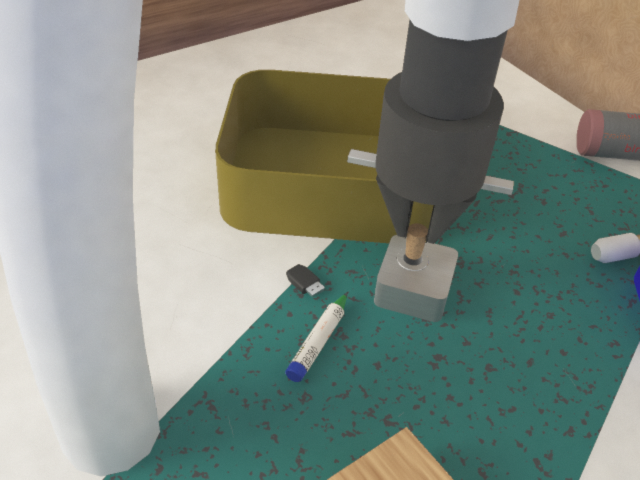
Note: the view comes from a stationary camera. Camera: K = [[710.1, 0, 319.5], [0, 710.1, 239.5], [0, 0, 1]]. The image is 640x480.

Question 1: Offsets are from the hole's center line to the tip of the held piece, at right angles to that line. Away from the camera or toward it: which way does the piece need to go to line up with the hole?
away
